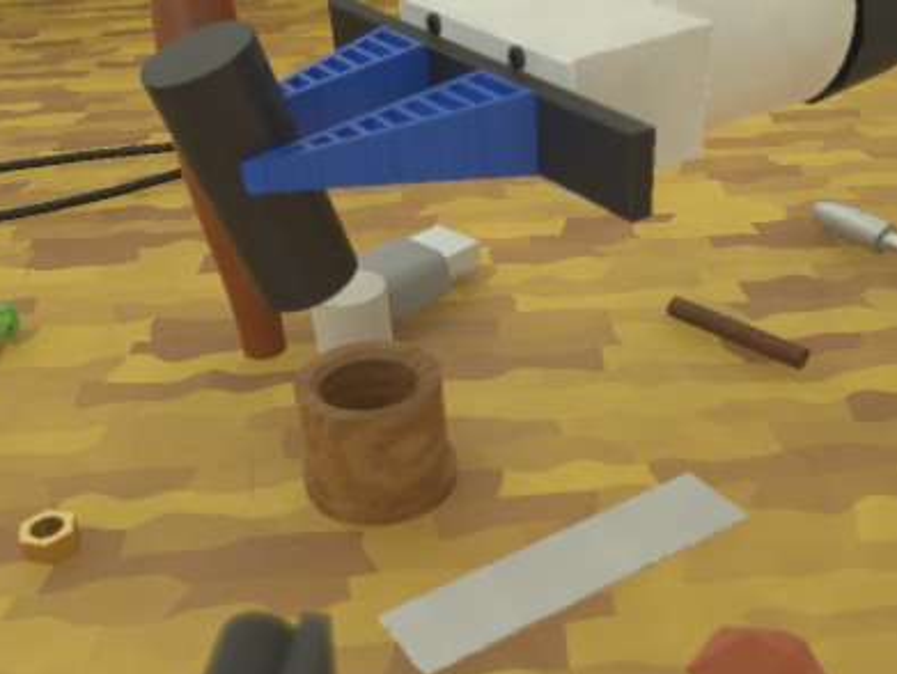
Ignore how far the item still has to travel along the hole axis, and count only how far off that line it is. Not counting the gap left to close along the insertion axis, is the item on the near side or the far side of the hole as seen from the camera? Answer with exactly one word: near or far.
near
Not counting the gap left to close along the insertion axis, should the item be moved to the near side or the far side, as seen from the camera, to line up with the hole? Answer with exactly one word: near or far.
far
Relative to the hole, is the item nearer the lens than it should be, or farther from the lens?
Nearer
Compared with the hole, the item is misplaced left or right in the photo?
Left
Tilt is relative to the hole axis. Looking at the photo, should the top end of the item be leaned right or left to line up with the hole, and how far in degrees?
Right, 14.9°
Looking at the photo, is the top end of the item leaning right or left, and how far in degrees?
Left, 14.9°
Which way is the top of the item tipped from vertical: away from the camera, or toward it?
toward
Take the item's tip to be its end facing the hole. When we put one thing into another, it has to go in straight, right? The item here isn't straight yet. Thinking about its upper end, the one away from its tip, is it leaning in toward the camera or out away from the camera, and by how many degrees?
In toward the camera, 5.5 degrees.
